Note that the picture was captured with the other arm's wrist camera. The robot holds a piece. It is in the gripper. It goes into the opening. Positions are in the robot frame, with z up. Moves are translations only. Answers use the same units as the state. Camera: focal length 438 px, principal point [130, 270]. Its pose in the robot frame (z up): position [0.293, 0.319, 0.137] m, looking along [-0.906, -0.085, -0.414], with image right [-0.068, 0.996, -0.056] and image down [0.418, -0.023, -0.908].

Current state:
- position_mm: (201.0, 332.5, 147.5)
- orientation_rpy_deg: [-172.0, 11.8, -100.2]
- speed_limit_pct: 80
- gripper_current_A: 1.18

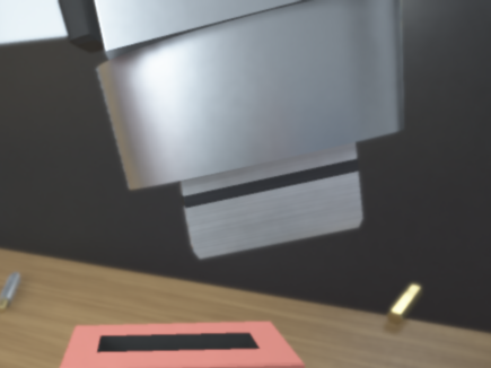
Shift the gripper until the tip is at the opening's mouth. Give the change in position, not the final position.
(8.4, -19.7, -18.6)
